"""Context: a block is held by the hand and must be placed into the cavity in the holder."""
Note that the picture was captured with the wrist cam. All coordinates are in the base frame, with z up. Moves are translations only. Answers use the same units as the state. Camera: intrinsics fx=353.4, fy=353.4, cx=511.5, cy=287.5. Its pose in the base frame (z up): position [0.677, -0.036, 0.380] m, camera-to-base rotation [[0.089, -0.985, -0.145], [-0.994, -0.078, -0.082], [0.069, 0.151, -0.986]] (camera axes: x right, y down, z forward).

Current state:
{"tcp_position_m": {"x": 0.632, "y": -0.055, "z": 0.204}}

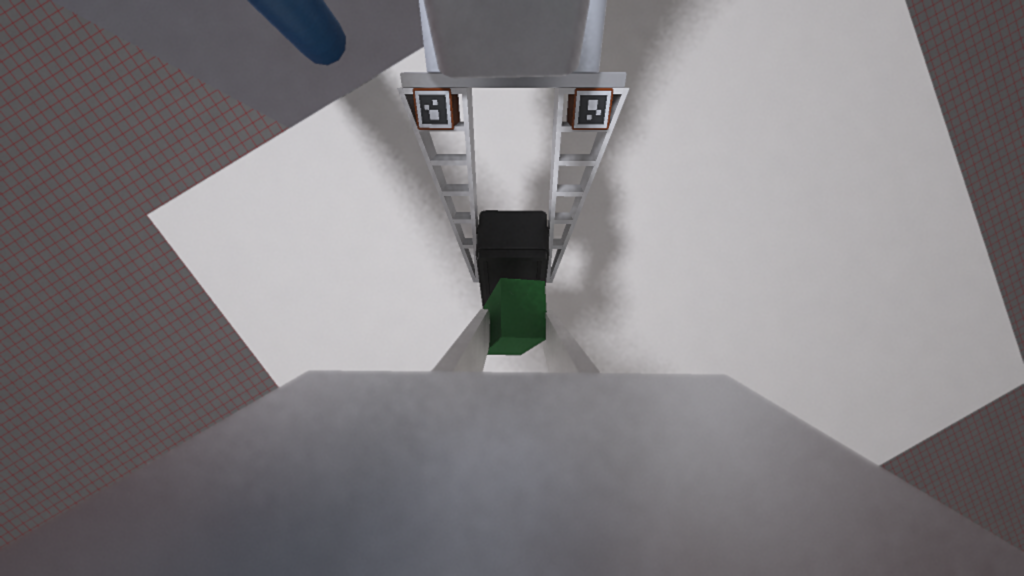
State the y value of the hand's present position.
-0.055
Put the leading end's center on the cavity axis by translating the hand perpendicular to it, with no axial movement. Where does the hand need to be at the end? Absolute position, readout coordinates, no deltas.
{"x": 0.622, "y": -0.057, "z": 0.194}
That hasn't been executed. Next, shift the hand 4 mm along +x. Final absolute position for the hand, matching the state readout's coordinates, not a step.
{"x": 0.636, "y": -0.055, "z": 0.204}
